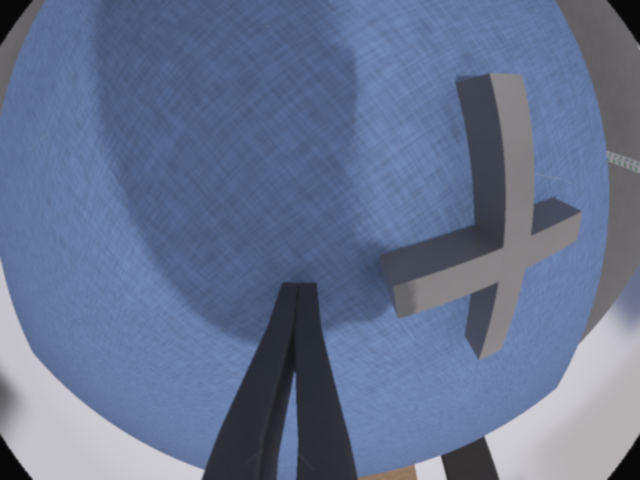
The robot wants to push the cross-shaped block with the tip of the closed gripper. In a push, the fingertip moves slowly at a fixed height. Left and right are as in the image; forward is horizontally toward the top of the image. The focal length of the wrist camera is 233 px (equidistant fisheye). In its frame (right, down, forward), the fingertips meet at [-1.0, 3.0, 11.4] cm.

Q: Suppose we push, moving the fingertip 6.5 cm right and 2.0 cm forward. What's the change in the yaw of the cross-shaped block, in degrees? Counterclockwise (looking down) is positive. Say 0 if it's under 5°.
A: 0

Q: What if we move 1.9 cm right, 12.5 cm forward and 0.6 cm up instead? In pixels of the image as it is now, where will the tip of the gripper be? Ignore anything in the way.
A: [345, 15]

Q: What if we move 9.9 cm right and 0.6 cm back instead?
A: [468, 298]

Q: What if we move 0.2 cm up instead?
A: [299, 303]
